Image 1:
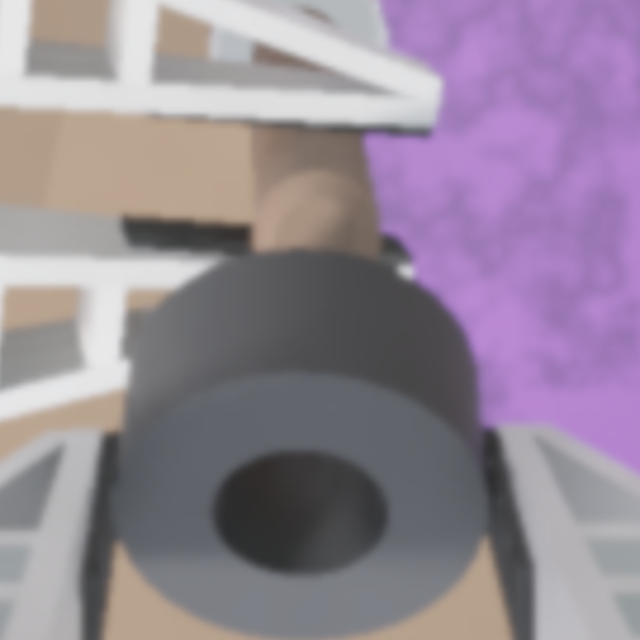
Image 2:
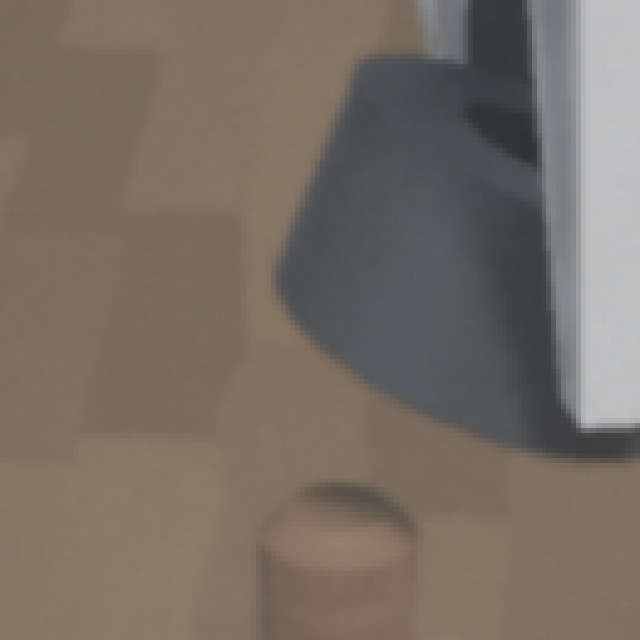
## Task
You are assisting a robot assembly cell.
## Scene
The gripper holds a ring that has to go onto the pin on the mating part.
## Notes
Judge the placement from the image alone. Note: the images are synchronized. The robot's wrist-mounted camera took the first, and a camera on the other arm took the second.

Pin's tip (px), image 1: (318, 240)
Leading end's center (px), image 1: (302, 382)
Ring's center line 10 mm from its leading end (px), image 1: (300, 492)
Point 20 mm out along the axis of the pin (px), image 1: (328, 338)
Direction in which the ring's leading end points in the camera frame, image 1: [0.03, -0.61, 0.79]
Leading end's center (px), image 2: (468, 352)
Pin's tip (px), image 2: (338, 506)
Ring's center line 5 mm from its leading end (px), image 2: (506, 269)
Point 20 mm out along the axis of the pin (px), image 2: (341, 157)
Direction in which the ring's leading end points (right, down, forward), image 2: [-0.36, 0.85, 0.39]
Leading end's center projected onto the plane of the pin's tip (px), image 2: (463, 510)
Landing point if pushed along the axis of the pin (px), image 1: (299, 334)

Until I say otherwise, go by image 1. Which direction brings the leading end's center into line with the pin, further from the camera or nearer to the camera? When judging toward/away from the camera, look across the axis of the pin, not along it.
Nearer

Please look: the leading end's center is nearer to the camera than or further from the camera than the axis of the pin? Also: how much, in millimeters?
6.6 mm further

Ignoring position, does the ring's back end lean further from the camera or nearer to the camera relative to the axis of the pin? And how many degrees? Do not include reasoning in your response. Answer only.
20.8° further

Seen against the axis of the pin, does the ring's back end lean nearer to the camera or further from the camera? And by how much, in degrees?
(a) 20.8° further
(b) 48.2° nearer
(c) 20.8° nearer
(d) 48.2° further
a

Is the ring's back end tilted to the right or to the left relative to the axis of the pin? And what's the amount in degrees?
3.5° left

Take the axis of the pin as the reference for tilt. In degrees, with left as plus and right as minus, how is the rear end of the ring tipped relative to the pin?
+3.5°

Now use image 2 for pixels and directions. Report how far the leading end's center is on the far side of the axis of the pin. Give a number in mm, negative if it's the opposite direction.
0.0

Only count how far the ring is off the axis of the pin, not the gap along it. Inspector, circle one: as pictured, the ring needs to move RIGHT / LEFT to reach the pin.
Left

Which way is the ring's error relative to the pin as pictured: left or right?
Right
